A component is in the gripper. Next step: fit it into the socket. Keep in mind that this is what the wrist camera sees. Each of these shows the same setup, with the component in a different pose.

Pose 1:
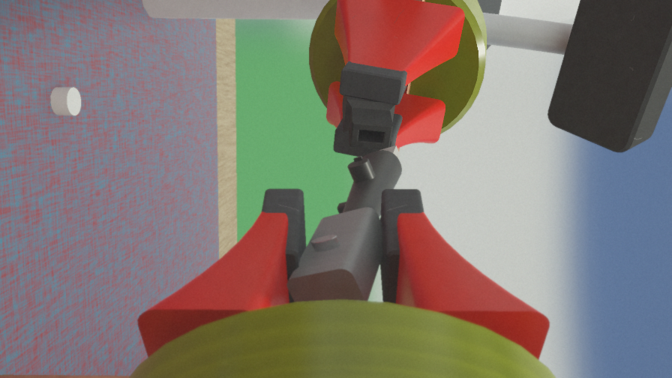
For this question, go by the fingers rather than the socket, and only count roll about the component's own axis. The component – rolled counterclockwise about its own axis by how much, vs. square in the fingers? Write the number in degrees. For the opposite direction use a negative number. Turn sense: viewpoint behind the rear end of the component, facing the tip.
23
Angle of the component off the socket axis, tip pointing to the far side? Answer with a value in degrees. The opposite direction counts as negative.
4

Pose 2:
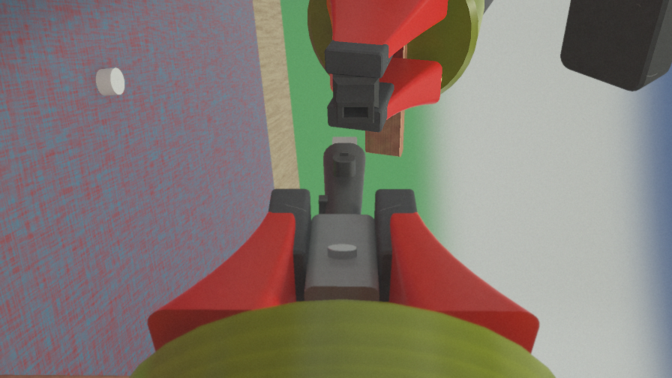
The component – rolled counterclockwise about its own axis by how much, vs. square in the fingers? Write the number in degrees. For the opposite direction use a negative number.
0
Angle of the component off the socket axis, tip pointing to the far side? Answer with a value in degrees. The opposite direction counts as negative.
3

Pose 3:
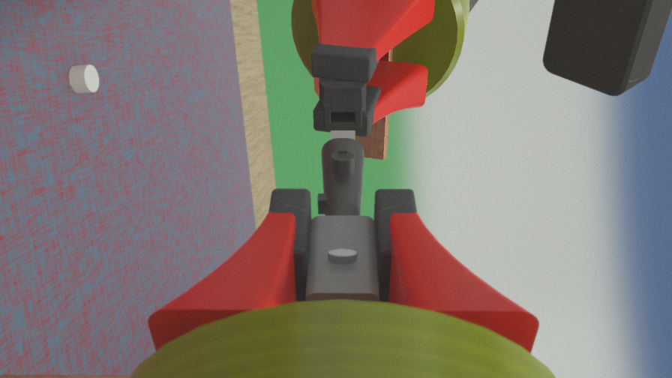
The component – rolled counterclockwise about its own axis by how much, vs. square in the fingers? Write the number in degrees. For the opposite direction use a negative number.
0
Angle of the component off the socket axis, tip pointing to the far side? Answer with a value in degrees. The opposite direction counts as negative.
0

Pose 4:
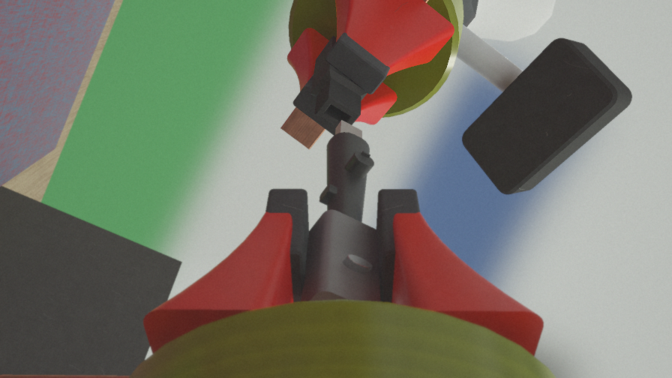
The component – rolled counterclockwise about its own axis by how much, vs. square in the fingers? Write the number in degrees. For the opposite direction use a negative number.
-31
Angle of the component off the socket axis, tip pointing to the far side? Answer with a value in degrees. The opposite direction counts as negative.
0

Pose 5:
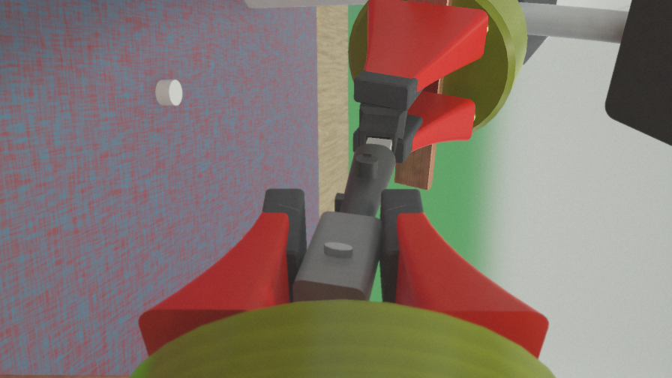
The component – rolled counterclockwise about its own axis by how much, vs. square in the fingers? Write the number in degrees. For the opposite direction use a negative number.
0

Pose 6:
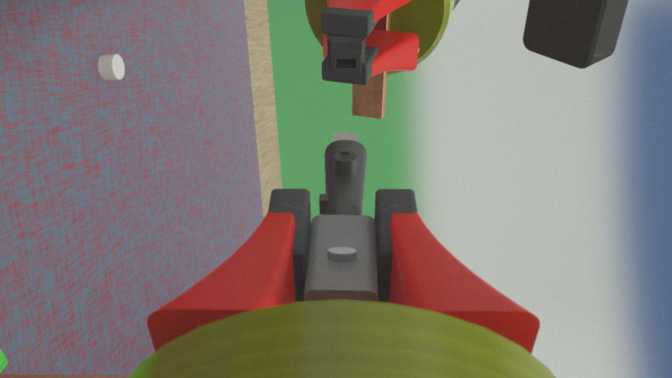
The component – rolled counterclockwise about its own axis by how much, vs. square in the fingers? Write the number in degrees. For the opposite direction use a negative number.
0
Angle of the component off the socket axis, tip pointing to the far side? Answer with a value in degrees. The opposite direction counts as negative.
0

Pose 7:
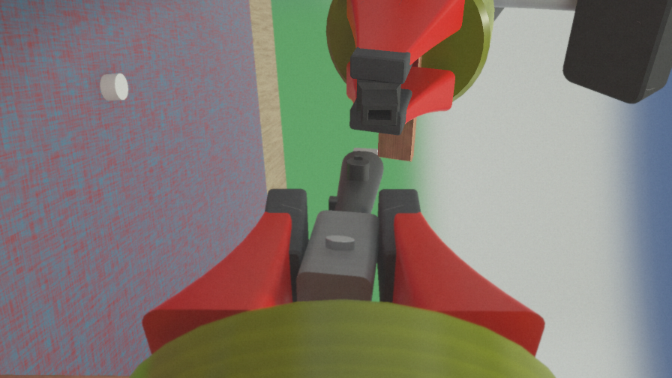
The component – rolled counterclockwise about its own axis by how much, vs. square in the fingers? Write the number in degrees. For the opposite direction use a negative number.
-1
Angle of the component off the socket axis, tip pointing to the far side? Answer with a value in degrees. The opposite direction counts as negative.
7

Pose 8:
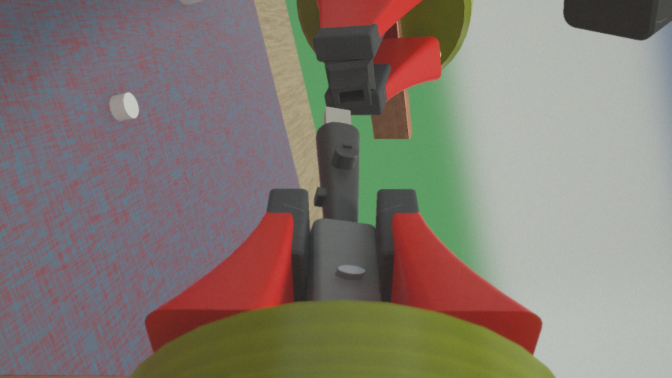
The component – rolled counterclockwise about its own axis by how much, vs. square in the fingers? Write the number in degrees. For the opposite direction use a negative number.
-13
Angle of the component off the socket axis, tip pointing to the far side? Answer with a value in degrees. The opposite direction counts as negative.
-11
